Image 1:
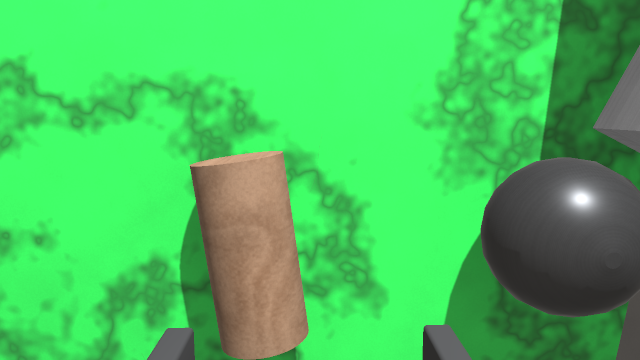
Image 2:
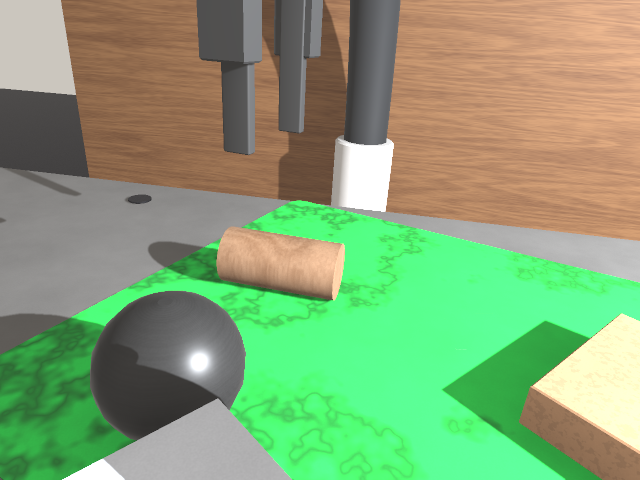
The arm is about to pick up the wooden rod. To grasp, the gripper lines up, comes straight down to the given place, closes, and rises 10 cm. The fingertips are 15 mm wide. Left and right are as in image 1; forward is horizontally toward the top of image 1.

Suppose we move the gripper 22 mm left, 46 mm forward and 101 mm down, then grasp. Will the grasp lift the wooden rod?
No.

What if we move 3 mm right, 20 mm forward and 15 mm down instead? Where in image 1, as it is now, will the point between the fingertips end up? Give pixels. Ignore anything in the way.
(321, 259)

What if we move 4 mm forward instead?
(309, 340)

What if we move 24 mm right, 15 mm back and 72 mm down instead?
(367, 297)

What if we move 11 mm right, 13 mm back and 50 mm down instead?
(339, 315)
